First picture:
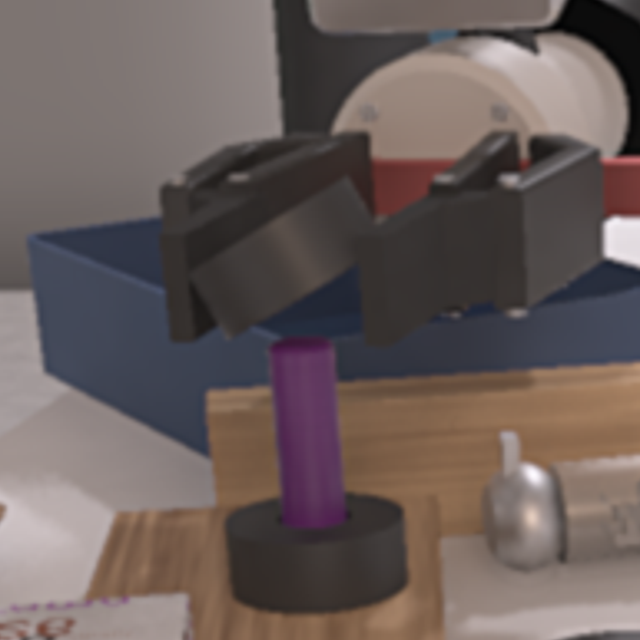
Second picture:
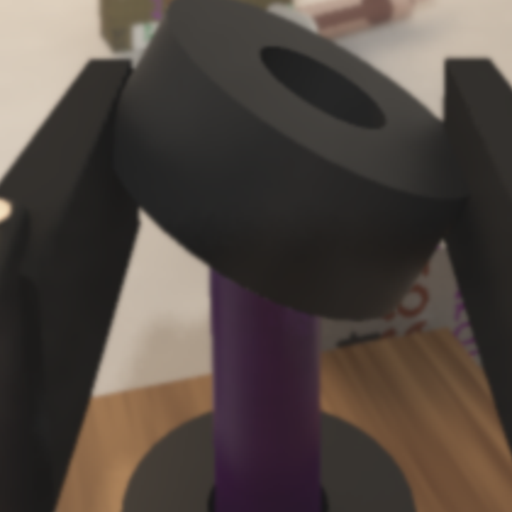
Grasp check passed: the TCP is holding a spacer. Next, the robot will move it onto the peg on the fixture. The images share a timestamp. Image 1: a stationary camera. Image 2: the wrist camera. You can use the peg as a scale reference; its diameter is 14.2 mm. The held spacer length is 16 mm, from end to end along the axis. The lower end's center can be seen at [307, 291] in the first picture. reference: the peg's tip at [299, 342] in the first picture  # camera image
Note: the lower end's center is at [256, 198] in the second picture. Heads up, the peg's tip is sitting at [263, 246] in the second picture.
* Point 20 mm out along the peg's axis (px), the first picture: [292, 248]
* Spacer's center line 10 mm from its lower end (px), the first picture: [282, 250]
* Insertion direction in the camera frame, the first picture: [0.04, 0.91, 0.41]
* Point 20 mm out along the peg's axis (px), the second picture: [261, 99]
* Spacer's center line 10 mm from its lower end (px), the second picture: [297, 129]
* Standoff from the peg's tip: 9.7 mm
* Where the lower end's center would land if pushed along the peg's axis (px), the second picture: [258, 271]
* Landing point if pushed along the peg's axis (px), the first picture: [311, 336]
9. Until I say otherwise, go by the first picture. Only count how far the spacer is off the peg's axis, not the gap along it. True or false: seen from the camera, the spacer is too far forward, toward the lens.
False
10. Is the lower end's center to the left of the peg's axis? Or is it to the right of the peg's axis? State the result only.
Right
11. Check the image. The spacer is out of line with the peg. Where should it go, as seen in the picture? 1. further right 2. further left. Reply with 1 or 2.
2
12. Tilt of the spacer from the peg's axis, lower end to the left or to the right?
Right
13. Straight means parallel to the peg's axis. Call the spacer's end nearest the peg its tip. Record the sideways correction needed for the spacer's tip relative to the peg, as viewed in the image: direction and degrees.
Left, 27°
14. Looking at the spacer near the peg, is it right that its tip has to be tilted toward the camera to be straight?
No
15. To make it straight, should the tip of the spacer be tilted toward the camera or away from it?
The tip should be tilted 10° away from the camera.
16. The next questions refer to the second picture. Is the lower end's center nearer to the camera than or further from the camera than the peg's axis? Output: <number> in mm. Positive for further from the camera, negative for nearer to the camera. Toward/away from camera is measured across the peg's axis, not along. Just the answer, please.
-5.5
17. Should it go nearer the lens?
No
